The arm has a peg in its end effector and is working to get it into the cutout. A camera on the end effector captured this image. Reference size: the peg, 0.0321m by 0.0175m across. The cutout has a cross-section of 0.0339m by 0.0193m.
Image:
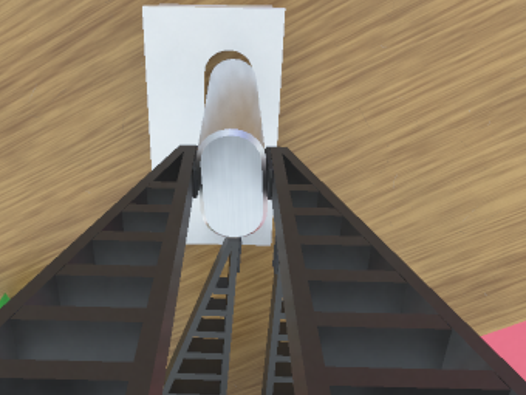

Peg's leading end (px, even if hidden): [234, 99]
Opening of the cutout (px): [228, 91]
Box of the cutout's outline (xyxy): [204, 50, 252, 129]
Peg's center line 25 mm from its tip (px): [233, 124]
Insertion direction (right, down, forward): [0.02, -0.41, 0.91]
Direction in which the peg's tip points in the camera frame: [0.02, -0.41, 0.91]
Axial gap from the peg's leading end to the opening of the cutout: 1.04 cm
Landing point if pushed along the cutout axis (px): [234, 90]
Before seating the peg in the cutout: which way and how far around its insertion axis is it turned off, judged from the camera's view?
counterclockwise 4°
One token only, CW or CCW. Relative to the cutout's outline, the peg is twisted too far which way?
CCW
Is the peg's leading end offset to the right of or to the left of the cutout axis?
Right
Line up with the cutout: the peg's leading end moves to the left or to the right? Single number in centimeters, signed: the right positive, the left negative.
-0.23
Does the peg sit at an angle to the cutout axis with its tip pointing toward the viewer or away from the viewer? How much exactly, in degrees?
0°
